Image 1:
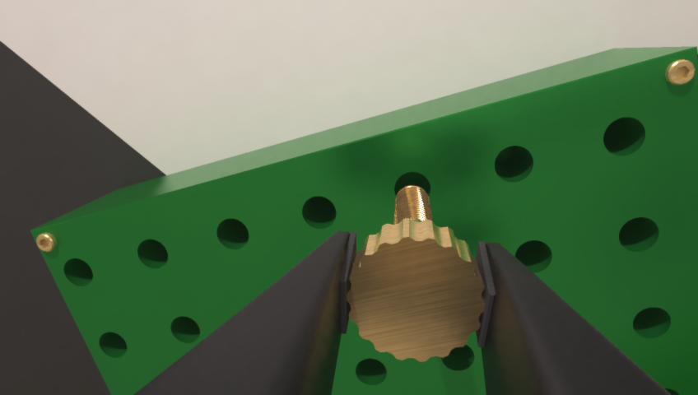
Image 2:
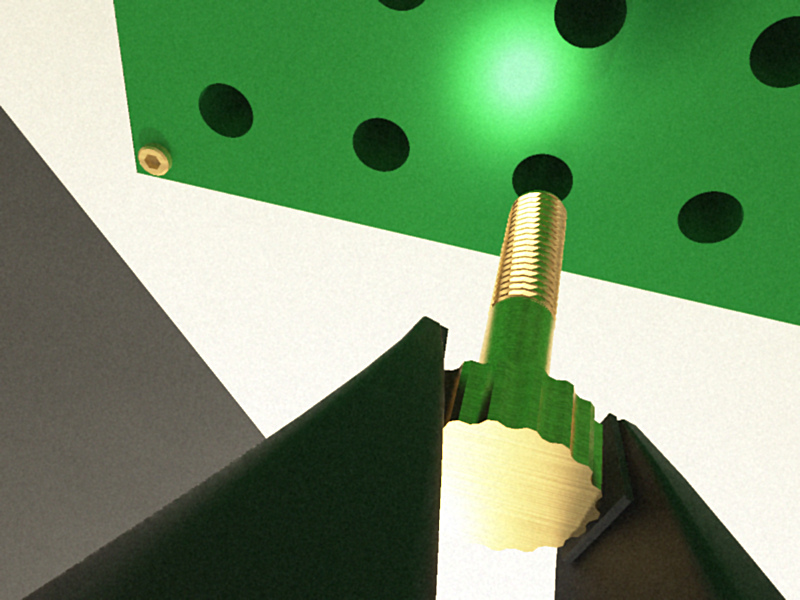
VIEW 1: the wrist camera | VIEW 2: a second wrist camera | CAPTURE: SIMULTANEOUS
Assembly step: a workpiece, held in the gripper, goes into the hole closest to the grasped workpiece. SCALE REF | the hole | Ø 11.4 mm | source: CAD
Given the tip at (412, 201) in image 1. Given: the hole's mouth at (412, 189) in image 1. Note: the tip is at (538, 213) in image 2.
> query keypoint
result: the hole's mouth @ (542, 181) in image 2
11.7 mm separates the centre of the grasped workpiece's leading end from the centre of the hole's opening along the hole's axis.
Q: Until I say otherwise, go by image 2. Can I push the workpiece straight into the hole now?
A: Yes. It's lined up and straight, so push it straight in.
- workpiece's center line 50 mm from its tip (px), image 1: (414, 276)
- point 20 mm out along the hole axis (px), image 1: (412, 209)
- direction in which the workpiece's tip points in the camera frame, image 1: [0.12, -0.28, 0.95]
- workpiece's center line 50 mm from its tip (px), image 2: (504, 427)
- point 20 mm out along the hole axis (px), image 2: (533, 240)
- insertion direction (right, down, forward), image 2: [0.22, -0.62, 0.75]
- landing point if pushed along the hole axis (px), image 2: (543, 180)
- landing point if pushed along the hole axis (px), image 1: (412, 190)
